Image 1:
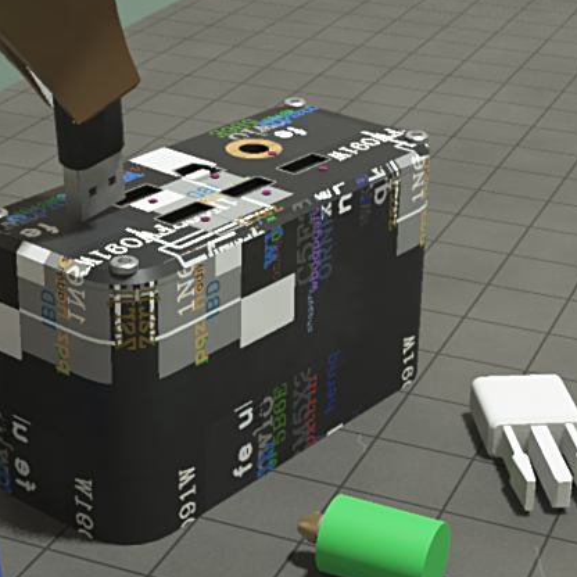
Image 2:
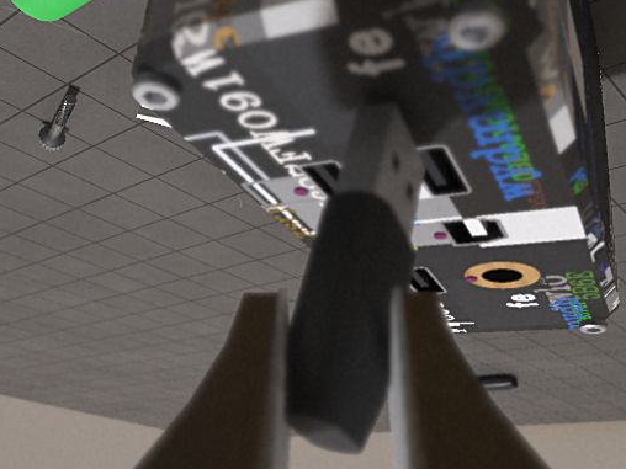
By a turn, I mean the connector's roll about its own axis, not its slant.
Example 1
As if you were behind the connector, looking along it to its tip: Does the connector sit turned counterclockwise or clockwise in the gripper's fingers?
Counterclockwise
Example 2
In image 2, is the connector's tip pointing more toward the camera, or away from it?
Away
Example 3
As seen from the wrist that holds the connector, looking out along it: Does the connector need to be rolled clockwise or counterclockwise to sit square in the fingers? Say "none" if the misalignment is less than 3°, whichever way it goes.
Clockwise
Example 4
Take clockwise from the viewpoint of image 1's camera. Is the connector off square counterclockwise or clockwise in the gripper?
Counterclockwise
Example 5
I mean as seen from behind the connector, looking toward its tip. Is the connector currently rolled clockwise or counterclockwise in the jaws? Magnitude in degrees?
21.3° counterclockwise
